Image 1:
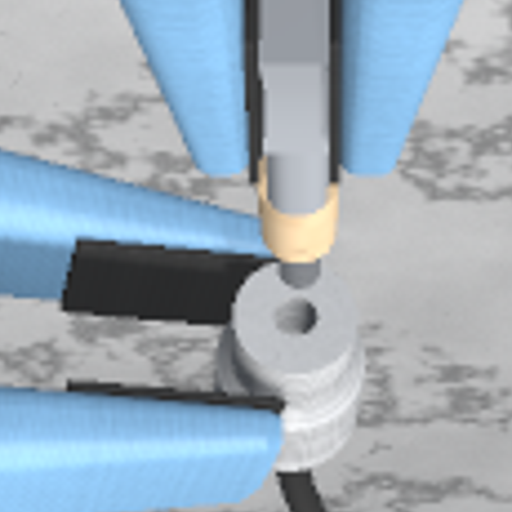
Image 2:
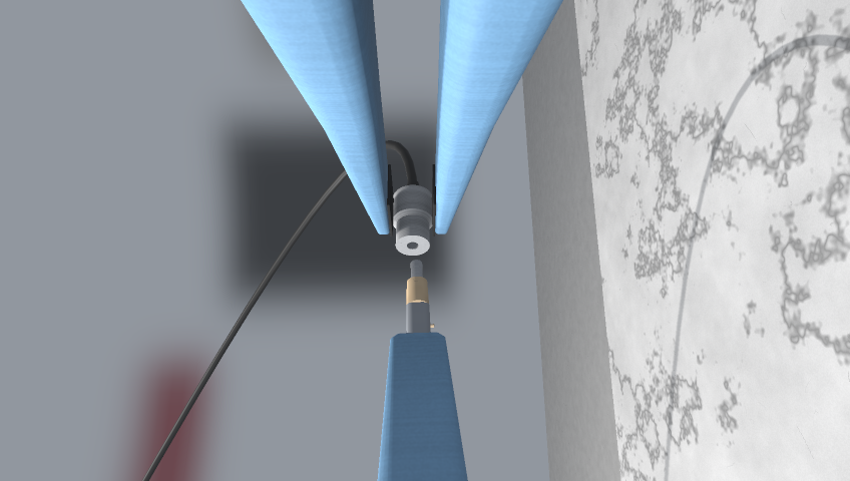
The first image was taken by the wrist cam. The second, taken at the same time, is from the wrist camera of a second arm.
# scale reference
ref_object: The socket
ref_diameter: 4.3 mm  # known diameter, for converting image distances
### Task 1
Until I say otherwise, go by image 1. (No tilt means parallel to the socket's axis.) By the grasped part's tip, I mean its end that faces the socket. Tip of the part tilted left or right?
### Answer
Right

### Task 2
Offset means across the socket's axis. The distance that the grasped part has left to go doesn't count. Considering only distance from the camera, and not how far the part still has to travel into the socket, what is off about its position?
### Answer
It is too far from the camera

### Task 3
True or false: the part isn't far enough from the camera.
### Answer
False

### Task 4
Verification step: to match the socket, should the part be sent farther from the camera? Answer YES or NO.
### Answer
NO
